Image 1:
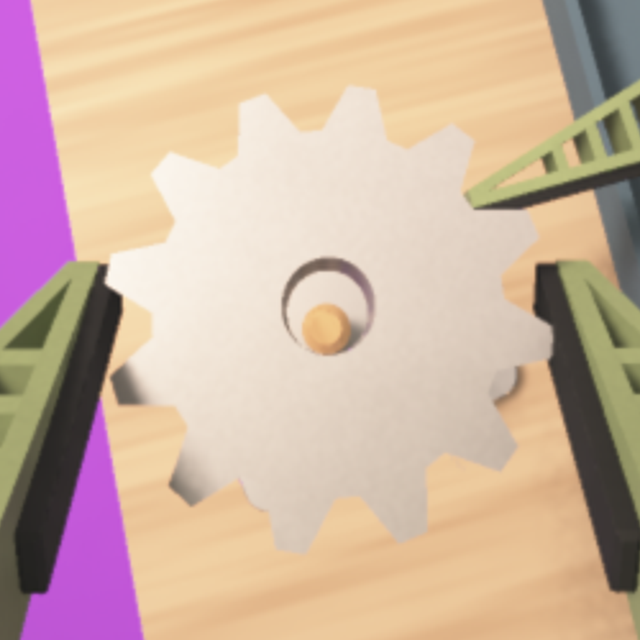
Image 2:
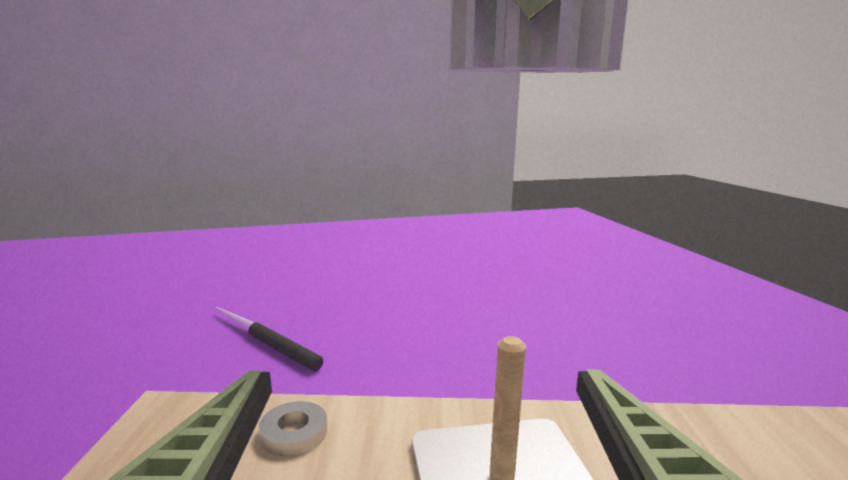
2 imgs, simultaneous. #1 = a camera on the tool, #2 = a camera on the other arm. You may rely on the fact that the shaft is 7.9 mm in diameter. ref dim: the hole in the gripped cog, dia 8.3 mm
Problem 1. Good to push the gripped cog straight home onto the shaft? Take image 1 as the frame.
Yes. It's lined up and straight, so push it straight on.
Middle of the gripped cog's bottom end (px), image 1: (327, 312)
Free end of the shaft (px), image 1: (326, 328)
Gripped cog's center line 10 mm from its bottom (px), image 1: (327, 309)
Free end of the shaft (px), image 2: (512, 340)
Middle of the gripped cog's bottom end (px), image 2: (531, 70)
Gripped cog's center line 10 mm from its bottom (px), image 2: (534, 24)
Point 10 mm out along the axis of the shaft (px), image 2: (514, 307)
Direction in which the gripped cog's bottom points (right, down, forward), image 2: [-0.01, 0.96, 0.29]
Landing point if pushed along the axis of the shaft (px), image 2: (511, 340)
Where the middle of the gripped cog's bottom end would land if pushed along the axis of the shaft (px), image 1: (326, 329)
